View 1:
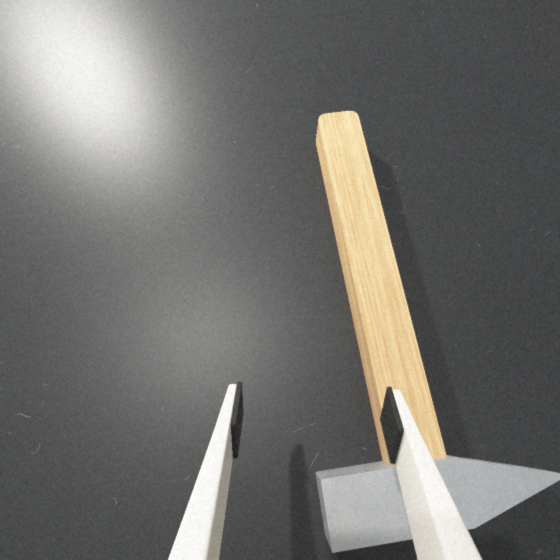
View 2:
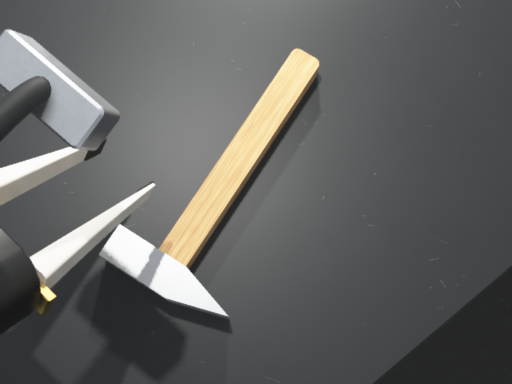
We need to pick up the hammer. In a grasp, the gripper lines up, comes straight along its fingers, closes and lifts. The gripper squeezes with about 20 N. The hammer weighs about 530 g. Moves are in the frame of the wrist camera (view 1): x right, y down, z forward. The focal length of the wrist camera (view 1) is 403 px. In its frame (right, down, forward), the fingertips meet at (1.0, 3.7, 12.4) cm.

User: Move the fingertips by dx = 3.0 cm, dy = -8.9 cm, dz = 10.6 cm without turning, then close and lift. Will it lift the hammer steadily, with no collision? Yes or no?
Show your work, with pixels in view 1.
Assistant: Open fingertips: (312, 186) and (388, 189)
Their height above the table: 1.8 cm
Way in: clear.
The fingers overlap it by 1.2 cm from their tips.
Width at the pads: 2.7 cm
Once gripped, the pads press on it about 15° from head-on.
Weight: about 530 g
Center of mass: (409, 463)
That's more twist than the pads can resist.
Answer: No

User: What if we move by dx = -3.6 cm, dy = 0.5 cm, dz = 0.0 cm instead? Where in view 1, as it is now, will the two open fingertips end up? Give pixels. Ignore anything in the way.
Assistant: (127, 413) and (266, 418)

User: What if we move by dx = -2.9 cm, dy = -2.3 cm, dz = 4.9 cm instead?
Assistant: (186, 311) and (286, 314)

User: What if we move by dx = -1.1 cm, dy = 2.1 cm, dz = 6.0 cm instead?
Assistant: (231, 404) and (325, 407)

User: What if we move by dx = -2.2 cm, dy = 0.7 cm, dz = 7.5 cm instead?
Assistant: (212, 367) and (299, 370)

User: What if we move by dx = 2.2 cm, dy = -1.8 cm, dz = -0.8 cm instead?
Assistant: (317, 343) and (467, 348)

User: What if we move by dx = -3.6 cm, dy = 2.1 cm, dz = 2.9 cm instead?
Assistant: (154, 430) and (268, 434)
